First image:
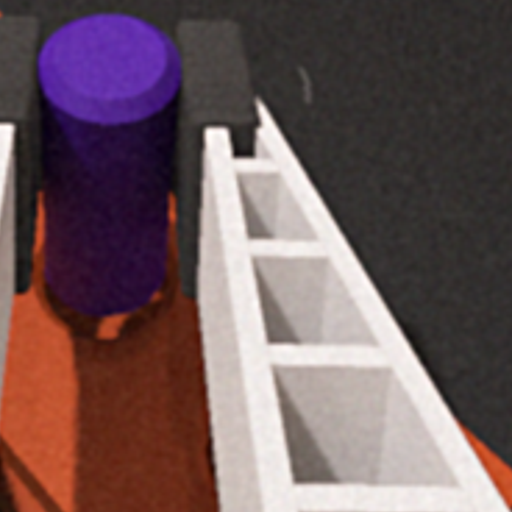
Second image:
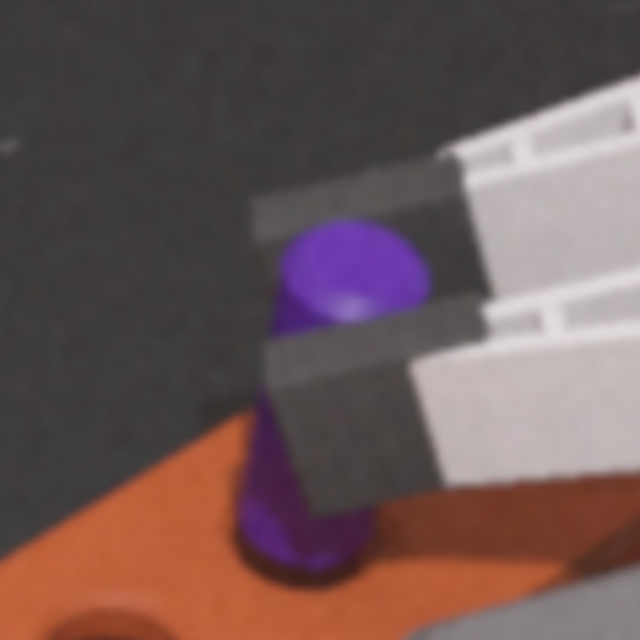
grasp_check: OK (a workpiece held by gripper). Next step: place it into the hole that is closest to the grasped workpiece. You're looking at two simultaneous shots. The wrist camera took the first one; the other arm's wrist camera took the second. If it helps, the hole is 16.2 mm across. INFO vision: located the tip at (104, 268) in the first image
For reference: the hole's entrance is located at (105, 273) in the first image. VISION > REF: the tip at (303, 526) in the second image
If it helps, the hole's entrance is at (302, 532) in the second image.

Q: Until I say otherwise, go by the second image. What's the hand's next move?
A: It's lined up and straight, so slide it straight in.
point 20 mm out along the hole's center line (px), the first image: (108, 178)
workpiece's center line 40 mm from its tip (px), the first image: (110, 56)
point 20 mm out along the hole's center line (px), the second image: (328, 406)
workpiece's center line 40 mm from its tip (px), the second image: (358, 260)
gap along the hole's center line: 1 mm
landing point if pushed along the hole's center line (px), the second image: (302, 533)
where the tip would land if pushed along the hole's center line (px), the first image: (104, 273)
